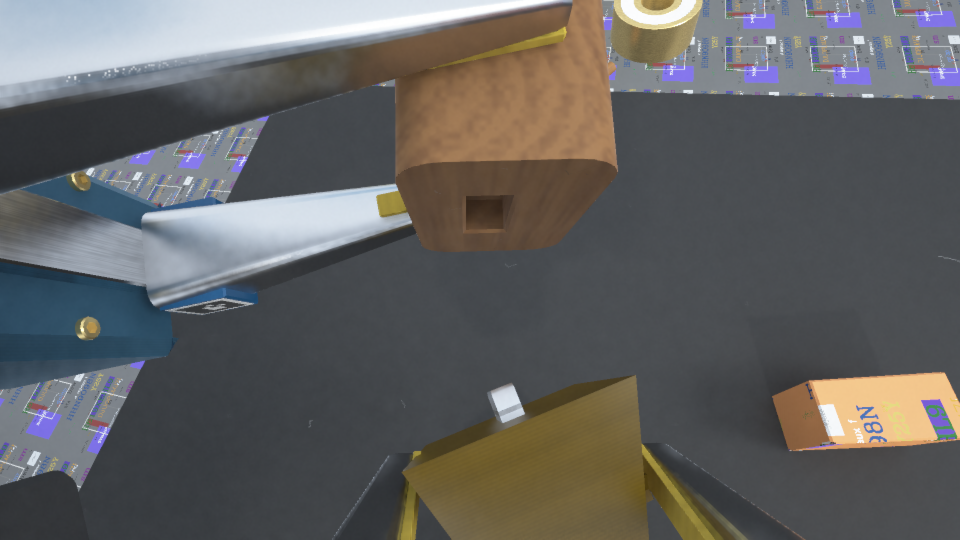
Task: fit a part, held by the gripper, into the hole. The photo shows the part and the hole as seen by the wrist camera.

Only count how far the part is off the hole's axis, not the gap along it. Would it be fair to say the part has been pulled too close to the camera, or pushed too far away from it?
pushed
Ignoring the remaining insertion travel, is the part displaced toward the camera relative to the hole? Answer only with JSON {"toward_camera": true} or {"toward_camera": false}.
{"toward_camera": false}
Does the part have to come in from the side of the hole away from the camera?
Yes
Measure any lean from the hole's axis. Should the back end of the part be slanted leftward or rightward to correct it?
It should be slanted leftward.
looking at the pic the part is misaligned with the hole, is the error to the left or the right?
to the right
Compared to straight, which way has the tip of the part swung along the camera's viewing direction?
Away from the camera
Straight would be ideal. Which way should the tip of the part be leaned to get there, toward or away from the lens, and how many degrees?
Toward the lens, 5°
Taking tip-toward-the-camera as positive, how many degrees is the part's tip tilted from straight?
-5 degrees
